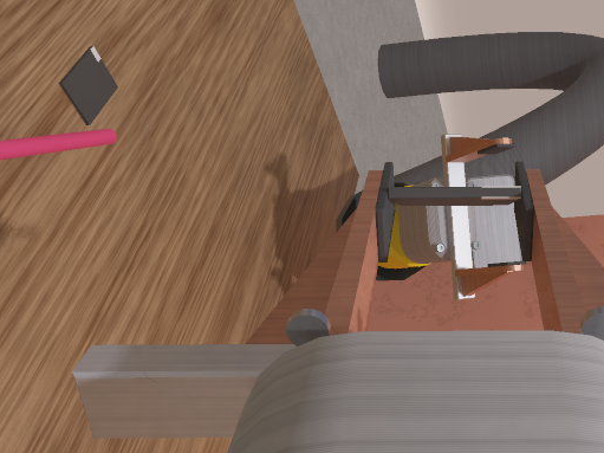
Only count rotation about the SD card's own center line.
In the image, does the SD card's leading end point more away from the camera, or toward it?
away
